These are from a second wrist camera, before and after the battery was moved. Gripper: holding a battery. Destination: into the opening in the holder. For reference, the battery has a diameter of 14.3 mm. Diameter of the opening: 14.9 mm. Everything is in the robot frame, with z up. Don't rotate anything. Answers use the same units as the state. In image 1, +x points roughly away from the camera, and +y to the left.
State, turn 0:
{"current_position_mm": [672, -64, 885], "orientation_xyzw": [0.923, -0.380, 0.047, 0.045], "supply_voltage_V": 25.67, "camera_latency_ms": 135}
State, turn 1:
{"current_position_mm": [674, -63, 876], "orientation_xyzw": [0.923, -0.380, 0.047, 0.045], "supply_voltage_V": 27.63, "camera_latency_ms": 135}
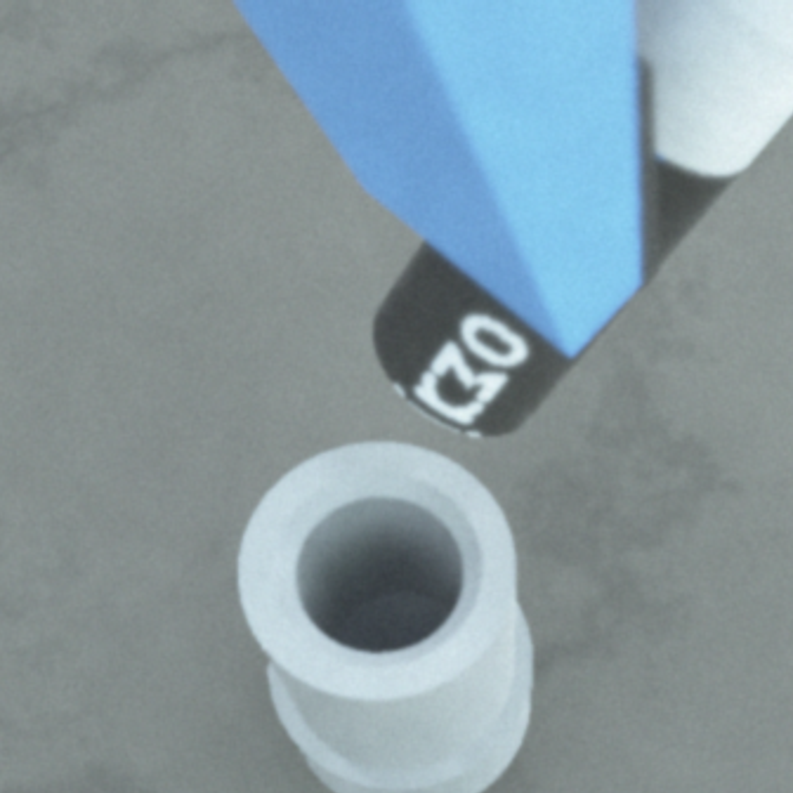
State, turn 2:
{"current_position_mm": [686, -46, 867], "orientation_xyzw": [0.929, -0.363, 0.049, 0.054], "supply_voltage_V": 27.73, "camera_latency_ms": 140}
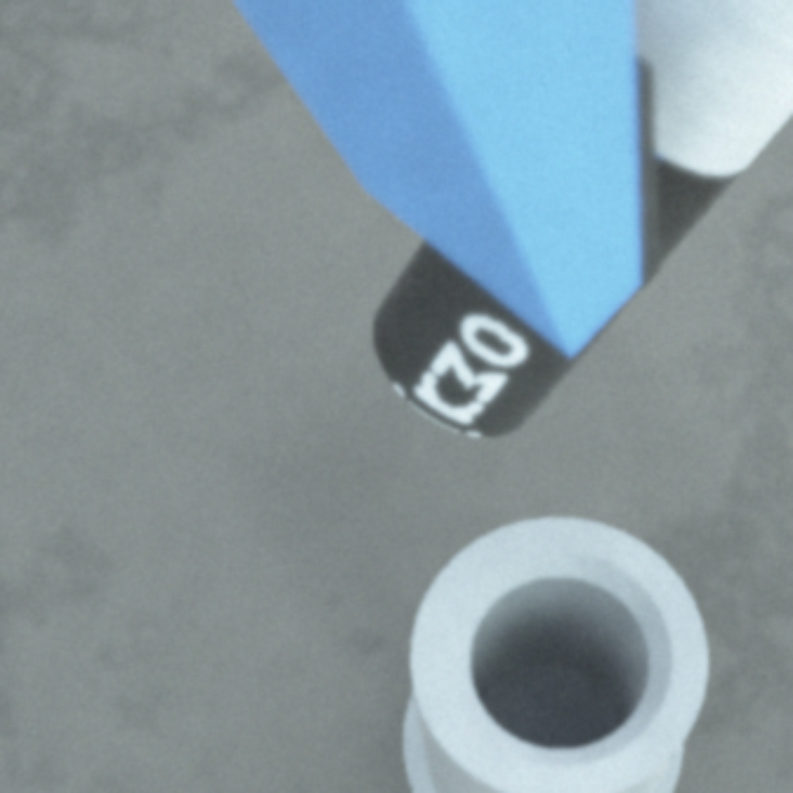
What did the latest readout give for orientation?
[0.929, -0.363, 0.049, 0.054]
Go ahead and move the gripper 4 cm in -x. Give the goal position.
[646, -46, 867]
